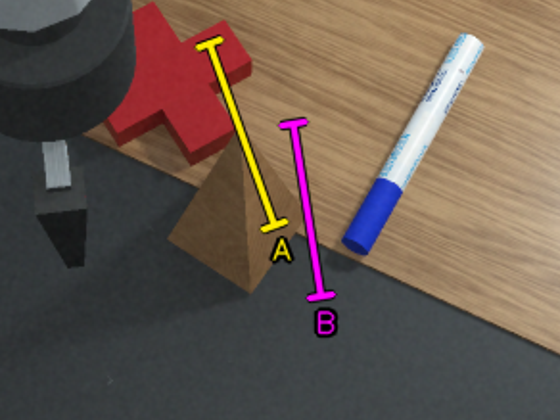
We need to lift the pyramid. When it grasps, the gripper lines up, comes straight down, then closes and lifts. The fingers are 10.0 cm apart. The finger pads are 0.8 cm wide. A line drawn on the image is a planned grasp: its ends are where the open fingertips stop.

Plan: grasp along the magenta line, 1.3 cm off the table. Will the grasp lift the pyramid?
No
